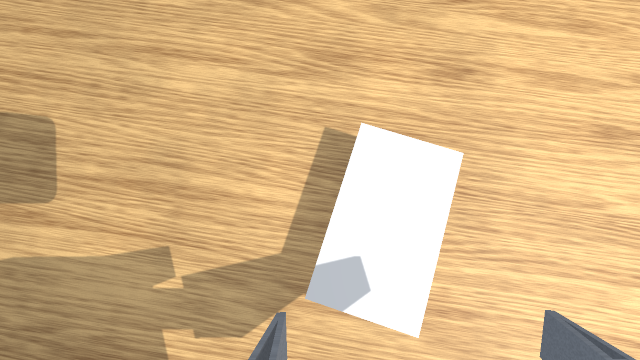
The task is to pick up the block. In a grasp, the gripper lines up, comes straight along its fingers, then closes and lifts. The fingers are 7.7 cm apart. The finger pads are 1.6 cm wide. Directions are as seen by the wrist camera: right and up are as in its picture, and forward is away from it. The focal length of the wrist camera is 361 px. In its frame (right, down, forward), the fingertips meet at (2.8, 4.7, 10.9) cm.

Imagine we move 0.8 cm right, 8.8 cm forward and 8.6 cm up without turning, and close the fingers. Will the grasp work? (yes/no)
no

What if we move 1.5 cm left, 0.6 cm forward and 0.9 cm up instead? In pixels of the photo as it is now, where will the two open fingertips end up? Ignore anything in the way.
(240, 298) and (483, 296)
